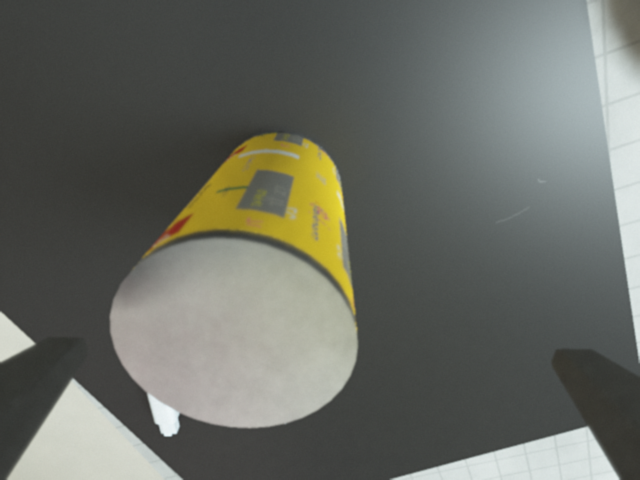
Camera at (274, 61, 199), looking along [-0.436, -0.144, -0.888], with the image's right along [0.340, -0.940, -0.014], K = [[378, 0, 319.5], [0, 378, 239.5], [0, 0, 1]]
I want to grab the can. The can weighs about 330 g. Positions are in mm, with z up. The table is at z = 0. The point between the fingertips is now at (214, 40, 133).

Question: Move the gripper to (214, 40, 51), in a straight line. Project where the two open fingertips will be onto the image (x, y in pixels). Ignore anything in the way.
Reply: (195, 208) and (449, 214)

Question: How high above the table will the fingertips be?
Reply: 51 mm

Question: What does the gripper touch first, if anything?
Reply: The can
